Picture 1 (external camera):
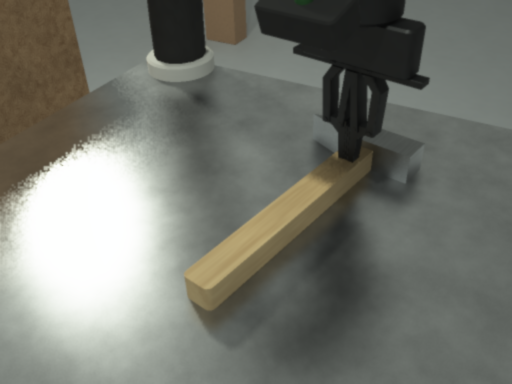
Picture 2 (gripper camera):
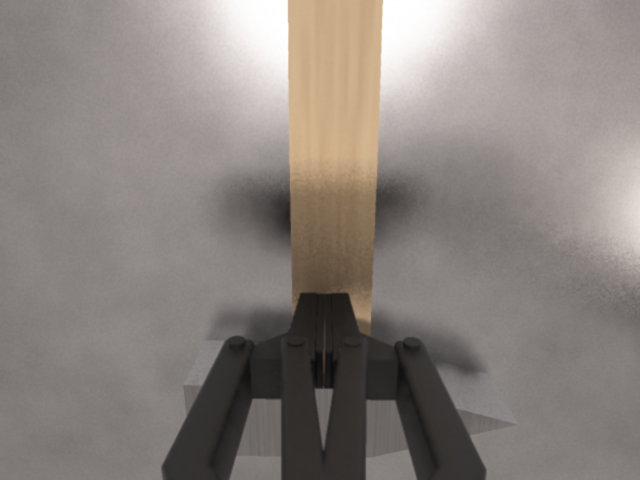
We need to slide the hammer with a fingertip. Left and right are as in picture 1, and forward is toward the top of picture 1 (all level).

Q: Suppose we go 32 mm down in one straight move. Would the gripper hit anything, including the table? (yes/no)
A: yes
